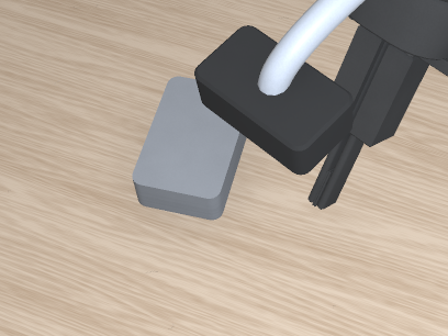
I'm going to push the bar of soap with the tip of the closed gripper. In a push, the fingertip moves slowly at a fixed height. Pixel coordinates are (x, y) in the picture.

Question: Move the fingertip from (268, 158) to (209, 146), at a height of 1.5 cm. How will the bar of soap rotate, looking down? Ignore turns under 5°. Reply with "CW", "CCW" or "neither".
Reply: neither
